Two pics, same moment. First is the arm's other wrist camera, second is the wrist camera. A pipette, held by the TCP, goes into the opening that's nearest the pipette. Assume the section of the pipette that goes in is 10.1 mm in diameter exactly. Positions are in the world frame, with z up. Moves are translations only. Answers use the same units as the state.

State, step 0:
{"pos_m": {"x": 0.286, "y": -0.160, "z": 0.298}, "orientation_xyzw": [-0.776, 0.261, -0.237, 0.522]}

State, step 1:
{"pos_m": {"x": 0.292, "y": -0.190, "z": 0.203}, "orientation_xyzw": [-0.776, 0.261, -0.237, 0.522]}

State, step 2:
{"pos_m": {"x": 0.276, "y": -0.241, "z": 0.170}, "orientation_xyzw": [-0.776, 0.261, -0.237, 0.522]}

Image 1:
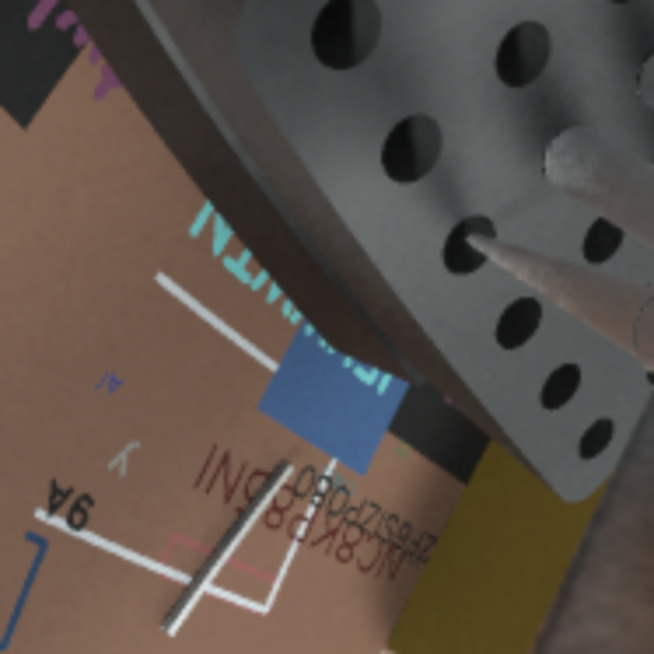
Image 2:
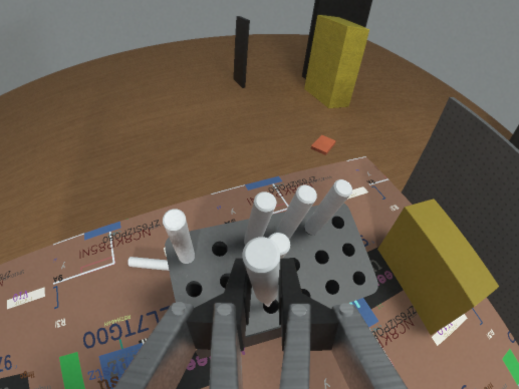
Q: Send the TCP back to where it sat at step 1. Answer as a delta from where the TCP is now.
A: {"x": 0.016, "y": 0.051, "z": 0.033}
